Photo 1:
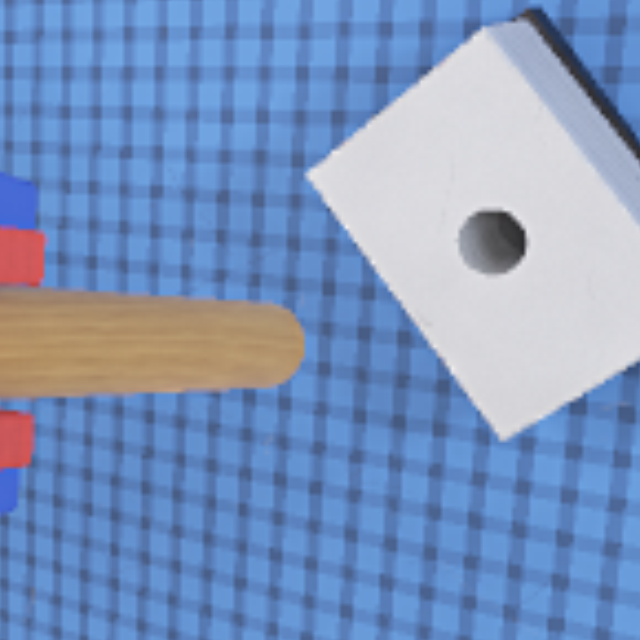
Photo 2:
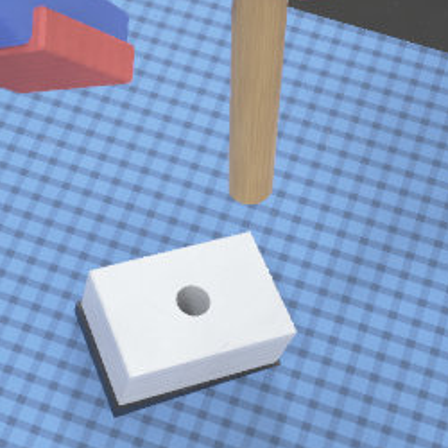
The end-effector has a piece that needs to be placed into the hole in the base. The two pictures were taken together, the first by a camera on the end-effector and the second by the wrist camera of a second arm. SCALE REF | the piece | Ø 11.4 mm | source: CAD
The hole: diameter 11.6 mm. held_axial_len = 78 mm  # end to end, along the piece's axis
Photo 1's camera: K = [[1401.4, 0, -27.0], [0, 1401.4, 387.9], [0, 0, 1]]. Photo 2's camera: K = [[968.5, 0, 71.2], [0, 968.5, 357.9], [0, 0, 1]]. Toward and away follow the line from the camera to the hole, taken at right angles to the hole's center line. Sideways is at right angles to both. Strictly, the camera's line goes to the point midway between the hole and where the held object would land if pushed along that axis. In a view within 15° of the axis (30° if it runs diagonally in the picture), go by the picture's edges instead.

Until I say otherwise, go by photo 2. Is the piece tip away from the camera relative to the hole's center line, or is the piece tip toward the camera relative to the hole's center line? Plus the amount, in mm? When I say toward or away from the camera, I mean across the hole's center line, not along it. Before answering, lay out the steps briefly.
Photo 2: tip at (250, 186), hole at (193, 300)
Photo 1: tip at (264, 345), hole at (491, 242)
Let g be the gap along the axis, d the offset away from photo 2's camera, and s the offset to the right in photo 2
s ≈ 1.4 mm
In photo 2 it looks 32.6 mm out along the axis: 0.51 g + 0.86 d = 32.6
In photo 1 it looks 30.9 mm out along the axis: 0.34 g - 0.75 d + 0.57 s = 30.9
Solving: g = 74.6 mm, d = -6.3 mm
So: 6.3 mm toward
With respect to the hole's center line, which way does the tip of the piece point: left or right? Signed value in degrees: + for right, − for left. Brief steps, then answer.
Tip at (250, 186)
50 mm back along its center line: (257, 37)
If it were straight, that would be at (313, 50)
The difference has a component of 55.7 px left
At about 4.73 px/mm, that's 55.7 / 4.73 = 11.8 mm
Its rear end leans asin(11.8 / 50) = 14° that way, so its tip points right
So: 14
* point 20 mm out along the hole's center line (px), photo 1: (452, 264)
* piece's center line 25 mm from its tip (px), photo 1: (173, 344)
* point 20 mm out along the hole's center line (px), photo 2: (206, 270)
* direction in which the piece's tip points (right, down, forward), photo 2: [0.13, 0.48, 0.87]
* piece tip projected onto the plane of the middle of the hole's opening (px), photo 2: (189, 318)
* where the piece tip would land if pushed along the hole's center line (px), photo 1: (452, 245)
